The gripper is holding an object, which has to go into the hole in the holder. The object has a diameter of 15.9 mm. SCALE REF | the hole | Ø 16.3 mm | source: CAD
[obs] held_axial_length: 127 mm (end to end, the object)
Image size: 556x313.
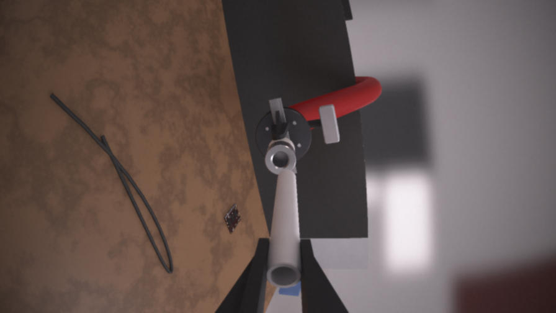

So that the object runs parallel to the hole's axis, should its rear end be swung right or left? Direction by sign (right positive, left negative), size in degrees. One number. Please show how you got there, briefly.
Tip at [286, 177]
50 mm back along its center line: [286, 202]
If it were straight, that would be at [286, 202]
The difference has a component of 0.4 px left
At about 1.41 px/mm, that's 0.4 / 1.41 = 0.3 mm
Its rear end leans asin(0.3 / 50) = 0° that way
Final answer: 0
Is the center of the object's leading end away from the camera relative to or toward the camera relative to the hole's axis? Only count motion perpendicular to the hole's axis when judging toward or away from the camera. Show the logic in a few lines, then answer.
Tip at [286, 177], hole at [280, 160]
Gap along the axis ≈ 29.0 mm
Pushed straight in, it lands at [286, 167]
Its miss has a component of 7.2 px away from the camera
Scale that way ≈ 0.96 px/mm
Offset = 7.2 / 0.96 = 7.5 mm
Final answer: Away
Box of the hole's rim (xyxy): [272, 152, 288, 168]
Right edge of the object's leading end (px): [295, 178]
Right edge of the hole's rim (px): [288, 160]
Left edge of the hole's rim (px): [272, 159]
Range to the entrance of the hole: 25.0 cm
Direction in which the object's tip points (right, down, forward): [0.03, -0.26, 0.96]
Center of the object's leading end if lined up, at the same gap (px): [279, 169]
